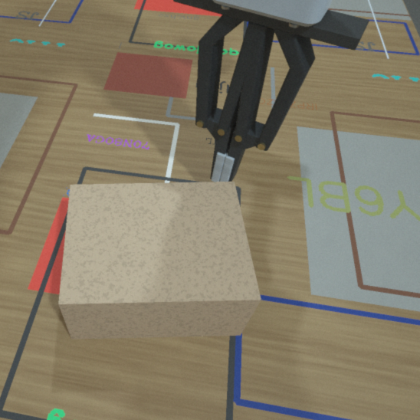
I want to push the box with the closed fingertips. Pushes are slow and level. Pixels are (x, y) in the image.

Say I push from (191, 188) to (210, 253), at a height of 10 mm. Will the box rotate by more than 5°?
Yes
